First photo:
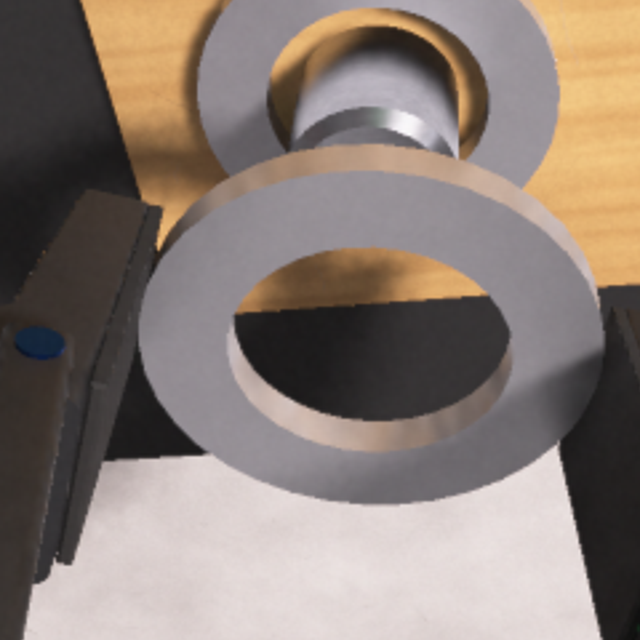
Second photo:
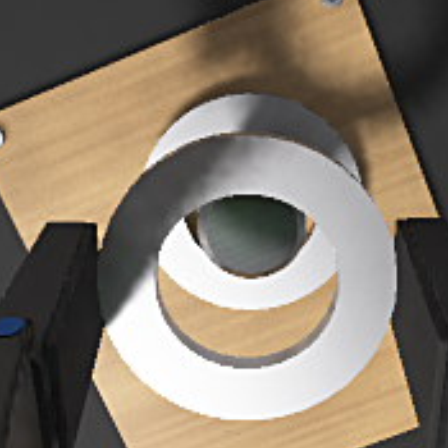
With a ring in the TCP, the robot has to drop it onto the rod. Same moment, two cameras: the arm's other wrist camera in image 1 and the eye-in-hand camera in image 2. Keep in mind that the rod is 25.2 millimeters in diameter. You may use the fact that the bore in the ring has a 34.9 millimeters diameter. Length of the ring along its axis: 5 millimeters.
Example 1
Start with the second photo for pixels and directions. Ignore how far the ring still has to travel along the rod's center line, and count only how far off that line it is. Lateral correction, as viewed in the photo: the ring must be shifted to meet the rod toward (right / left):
Right

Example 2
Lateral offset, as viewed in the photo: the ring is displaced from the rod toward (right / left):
Left

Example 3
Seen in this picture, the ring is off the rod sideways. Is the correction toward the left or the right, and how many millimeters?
Toward the right, 1.2 mm
